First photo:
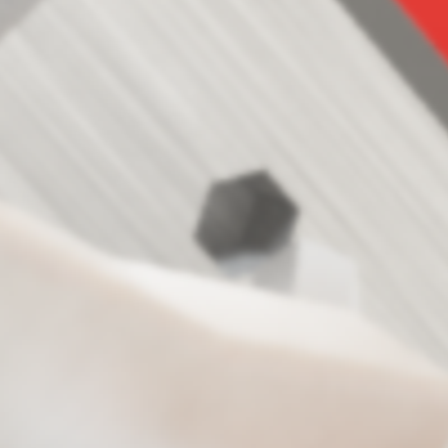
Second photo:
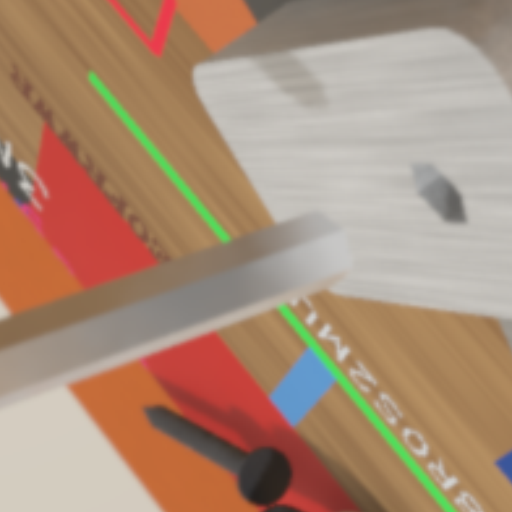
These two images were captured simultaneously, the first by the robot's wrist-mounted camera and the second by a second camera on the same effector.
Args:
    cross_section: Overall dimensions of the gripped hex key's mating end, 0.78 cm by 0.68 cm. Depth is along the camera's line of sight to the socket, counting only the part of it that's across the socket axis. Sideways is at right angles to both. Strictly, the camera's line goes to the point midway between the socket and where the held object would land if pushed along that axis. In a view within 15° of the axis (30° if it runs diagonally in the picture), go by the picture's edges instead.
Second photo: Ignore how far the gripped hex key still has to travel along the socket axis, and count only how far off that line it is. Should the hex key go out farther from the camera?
No
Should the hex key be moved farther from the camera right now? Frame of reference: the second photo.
No
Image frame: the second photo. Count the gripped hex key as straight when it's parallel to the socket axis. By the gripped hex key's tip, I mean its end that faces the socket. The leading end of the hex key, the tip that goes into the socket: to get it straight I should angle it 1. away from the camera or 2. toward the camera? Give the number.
2
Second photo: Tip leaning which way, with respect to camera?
Away from the camera.
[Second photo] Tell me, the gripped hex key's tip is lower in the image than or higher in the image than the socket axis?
higher
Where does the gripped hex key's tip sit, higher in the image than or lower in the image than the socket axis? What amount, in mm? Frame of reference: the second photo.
higher, 2.1 mm
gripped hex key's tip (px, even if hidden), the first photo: [307, 291]
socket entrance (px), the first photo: [247, 224]
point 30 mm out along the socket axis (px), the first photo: [405, 306]
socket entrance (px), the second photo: [438, 193]
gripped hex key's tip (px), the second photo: [329, 246]
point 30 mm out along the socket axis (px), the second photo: [205, 365]
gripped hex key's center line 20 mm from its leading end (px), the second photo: [167, 304]
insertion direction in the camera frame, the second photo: [0.81, -0.54, 0.22]
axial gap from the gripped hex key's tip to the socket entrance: 12.0 mm
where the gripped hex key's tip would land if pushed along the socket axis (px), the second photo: [420, 179]
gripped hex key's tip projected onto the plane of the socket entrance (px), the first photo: [249, 259]
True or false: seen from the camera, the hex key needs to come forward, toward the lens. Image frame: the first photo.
True
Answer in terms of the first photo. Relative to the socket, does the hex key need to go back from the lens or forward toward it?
Forward toward the lens, 1.4 mm.
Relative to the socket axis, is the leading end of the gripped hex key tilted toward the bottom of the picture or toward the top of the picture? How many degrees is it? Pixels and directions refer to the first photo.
up, 12.8°
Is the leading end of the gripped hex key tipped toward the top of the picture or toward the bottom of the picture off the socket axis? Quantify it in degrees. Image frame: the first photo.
up, 12.8°
